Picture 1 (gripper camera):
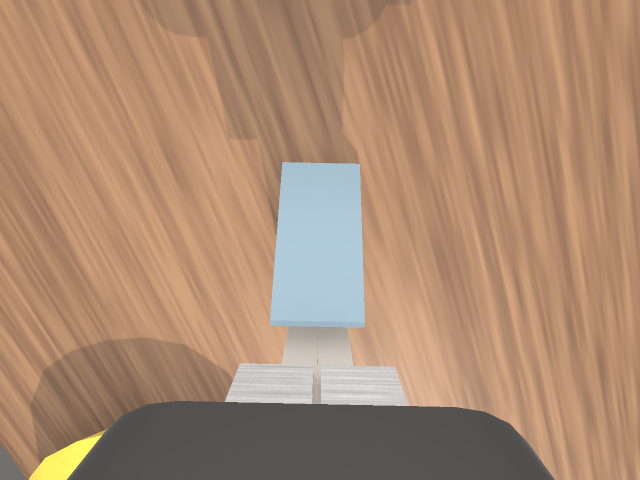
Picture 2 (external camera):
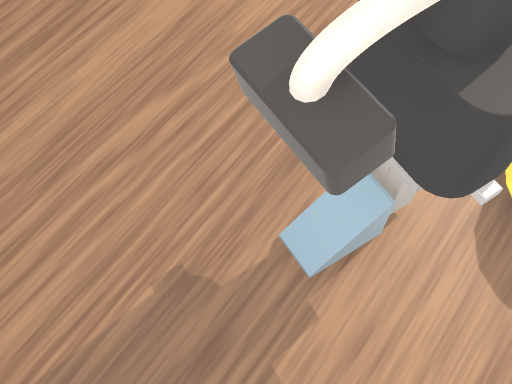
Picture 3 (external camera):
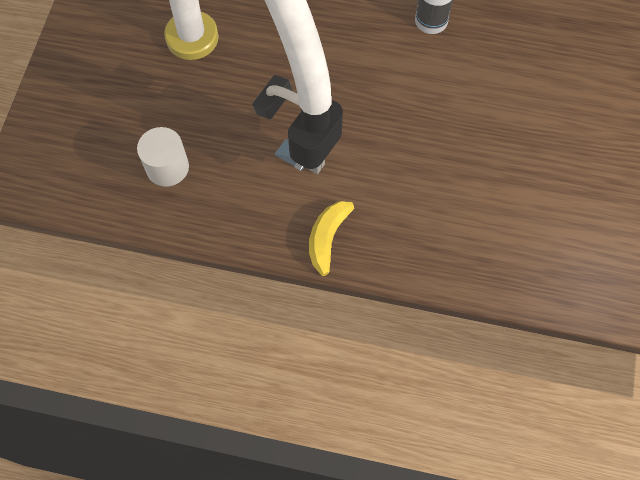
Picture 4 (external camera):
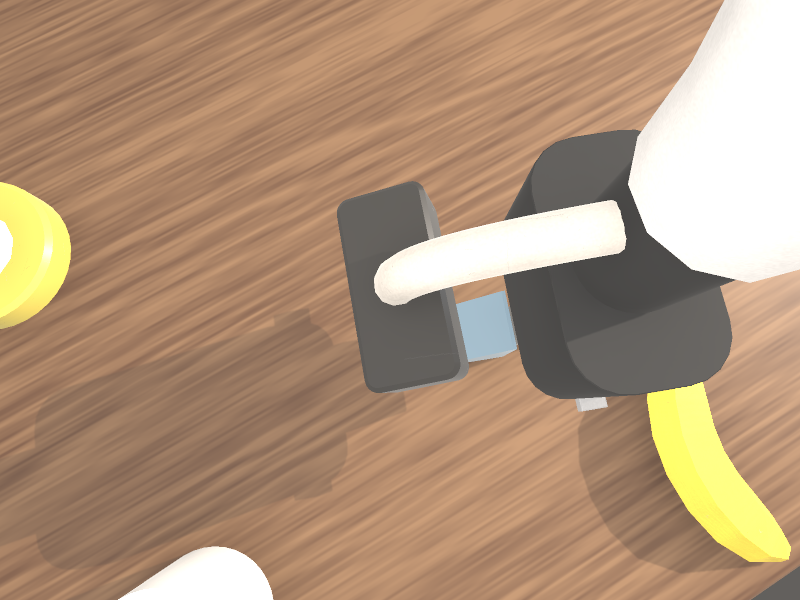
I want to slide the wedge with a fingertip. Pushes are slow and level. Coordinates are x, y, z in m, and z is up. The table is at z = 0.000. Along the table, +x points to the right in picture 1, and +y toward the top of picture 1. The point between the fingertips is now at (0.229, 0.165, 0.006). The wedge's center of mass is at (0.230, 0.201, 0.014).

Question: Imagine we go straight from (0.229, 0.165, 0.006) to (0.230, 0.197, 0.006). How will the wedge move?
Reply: It slides along with almost no turn.
